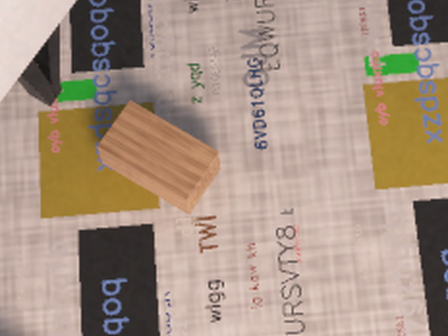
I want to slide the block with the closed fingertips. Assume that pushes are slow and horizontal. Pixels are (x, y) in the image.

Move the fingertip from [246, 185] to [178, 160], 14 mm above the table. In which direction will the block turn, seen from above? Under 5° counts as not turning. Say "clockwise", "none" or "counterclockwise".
none
